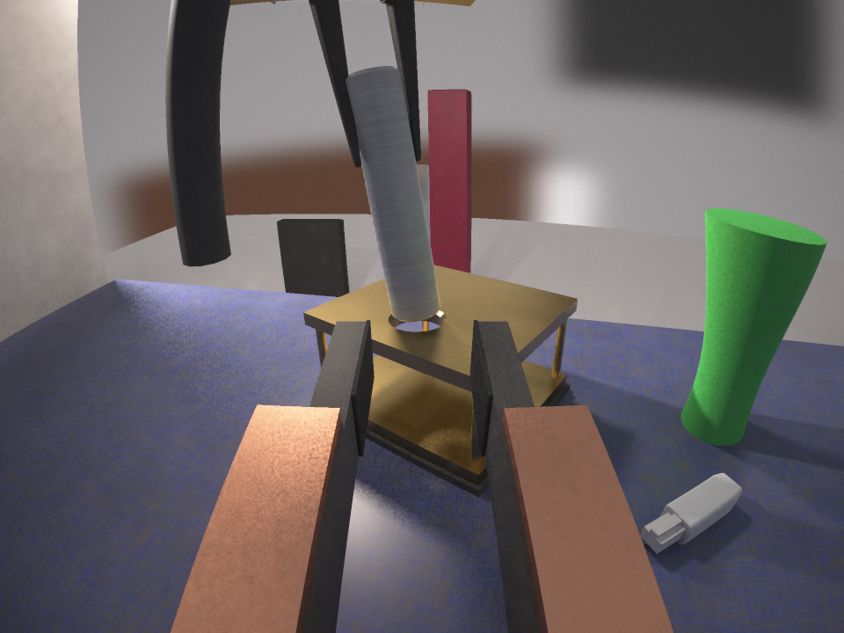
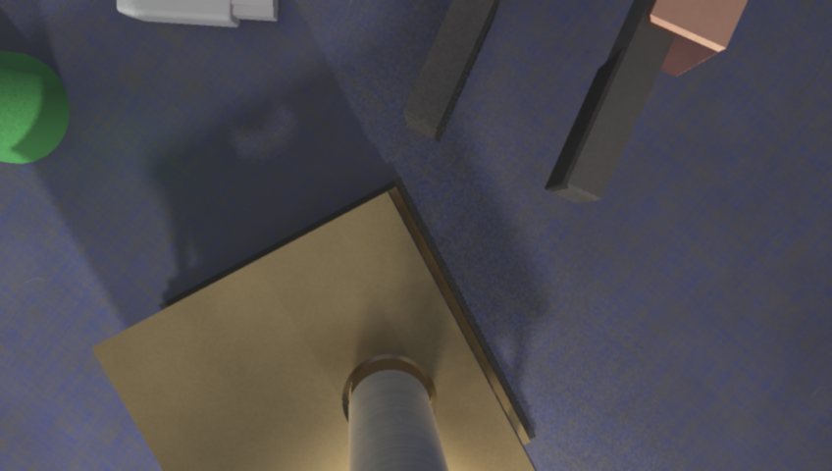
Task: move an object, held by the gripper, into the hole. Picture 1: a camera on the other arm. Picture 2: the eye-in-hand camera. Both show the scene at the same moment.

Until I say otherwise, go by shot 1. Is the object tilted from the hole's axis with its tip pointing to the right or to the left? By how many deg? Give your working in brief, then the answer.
Tip at (417, 313)
50 mm back along its center line: (398, 213)
If it were straight, that would be at (414, 212)
The difference has a component of 16.2 px to the left
At about 2.21 px/mm, that's 16.2 / 2.21 = 7.3 mm
Its back end leans asin(7.3 / 50) = 8° that way, so its tip points to the right
So: Right, 8°

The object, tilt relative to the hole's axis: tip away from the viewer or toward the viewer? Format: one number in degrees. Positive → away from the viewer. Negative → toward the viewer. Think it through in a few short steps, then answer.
If it were straight, the object would be seen about 66° from end-on
It's seen about 68° from end-on
Its back end leans 68 - 66 = 2° away from the viewer, so its tip points toward the viewer
So: -2

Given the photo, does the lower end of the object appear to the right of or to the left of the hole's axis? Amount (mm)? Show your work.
Tip at (417, 313), hole at (417, 318)
Gap along the axis ≈ 2.7 mm
Pushed straight in, it lands at (417, 318)
Its miss has a component of 0.3 px to the left
Scale that way ≈ 2.04 px/mm
Offset = 0.3 / 2.04 = 0.1 mm
So: Left, 0.1 mm
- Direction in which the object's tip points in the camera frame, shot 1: [0.17, 0.91, 0.38]
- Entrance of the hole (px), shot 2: (389, 400)
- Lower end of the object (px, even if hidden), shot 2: (389, 405)
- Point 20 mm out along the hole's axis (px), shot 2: (385, 427)
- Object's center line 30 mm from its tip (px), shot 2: (396, 457)
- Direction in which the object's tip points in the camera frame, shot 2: [-0.10, -0.18, 0.98]
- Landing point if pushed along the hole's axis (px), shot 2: (389, 401)

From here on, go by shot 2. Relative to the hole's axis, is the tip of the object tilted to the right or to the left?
Left

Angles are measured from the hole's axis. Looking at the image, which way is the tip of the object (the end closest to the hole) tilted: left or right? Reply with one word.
left

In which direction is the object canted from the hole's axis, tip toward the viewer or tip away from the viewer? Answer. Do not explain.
Toward

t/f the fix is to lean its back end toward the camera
true
